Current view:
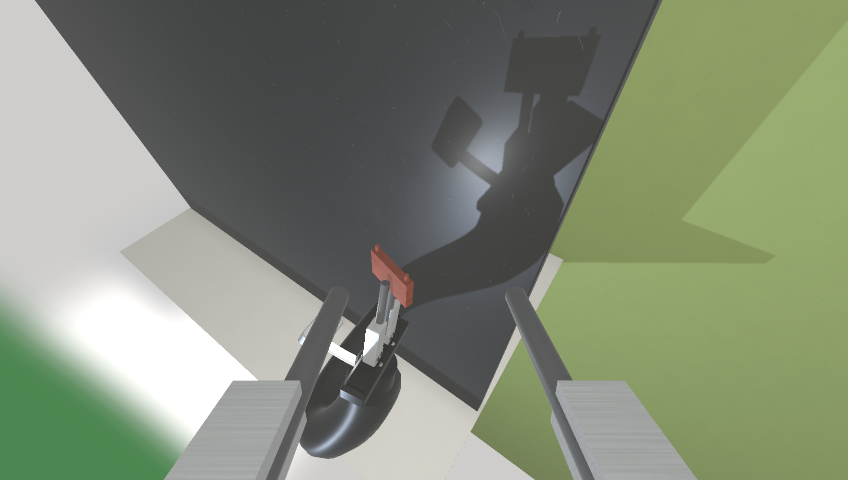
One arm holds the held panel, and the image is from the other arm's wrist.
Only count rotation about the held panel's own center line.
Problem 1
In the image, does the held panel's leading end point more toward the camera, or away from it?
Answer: toward
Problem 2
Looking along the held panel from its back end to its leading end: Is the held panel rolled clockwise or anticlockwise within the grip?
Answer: anticlockwise
